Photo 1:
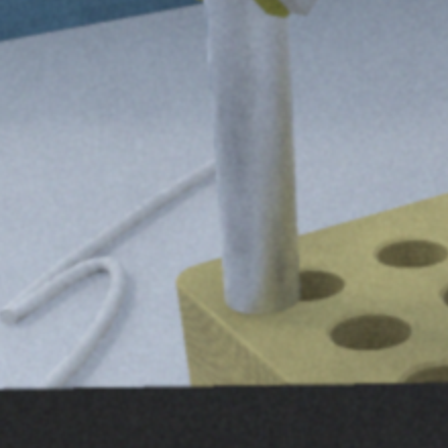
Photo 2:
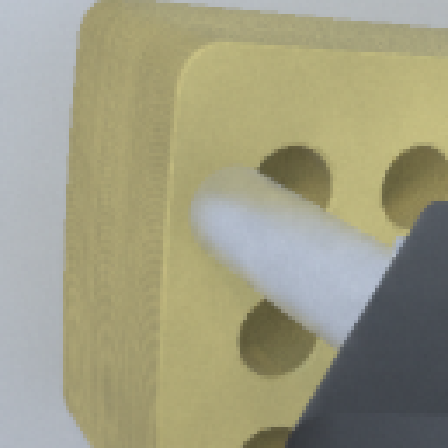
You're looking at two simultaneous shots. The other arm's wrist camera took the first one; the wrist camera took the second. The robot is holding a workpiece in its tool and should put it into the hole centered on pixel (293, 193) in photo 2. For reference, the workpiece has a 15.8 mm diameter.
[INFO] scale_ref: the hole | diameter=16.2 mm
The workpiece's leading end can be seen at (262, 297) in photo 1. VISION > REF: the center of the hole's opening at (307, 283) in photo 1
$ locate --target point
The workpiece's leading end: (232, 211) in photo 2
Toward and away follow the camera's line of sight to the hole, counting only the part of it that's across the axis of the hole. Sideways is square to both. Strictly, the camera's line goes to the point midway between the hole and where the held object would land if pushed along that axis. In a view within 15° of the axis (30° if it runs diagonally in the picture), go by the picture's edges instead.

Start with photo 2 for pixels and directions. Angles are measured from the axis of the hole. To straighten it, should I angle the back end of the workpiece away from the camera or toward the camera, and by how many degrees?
Toward the camera, 2.7 degrees
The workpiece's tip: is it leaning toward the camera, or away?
toward
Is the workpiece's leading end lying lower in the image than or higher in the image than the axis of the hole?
lower
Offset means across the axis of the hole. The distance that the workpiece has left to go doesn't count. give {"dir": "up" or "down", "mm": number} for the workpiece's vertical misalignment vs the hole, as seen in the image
{"dir": "down", "mm": 8.3}
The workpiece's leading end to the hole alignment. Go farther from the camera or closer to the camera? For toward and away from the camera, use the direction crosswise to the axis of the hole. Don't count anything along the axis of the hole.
farther
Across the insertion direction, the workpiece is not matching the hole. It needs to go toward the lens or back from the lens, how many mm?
Back from the lens, 8.9 mm.
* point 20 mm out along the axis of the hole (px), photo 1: (299, 195)
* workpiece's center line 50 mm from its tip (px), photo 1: (249, 59)
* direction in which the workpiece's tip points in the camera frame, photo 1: [0.03, 0.88, 0.48]
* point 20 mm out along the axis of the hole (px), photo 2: (355, 229)
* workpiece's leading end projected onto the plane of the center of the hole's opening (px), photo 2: (229, 209)
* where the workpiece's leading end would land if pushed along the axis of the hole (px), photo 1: (263, 302)
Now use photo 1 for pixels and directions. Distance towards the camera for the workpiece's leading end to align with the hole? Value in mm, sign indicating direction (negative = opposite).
-7.4
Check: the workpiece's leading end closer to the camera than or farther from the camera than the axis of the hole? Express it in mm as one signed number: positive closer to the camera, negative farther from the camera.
7.4
